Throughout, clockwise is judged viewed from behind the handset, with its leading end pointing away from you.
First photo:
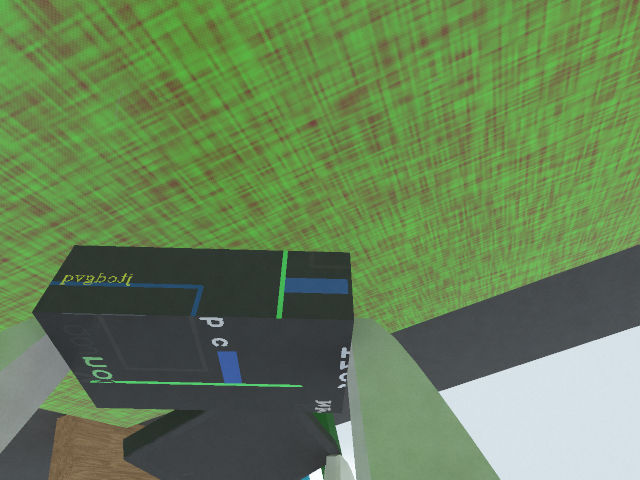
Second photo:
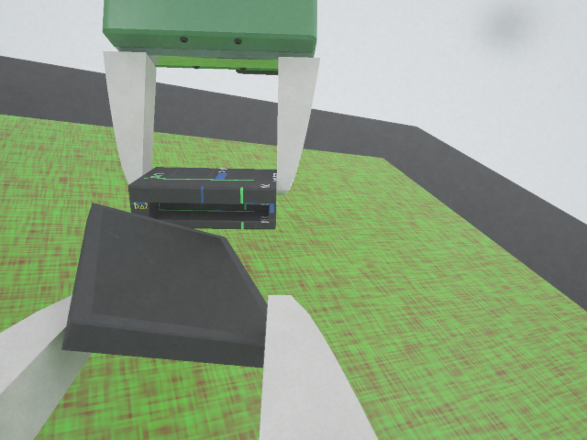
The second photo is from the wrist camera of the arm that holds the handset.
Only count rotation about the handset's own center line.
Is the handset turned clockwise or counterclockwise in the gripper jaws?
clockwise
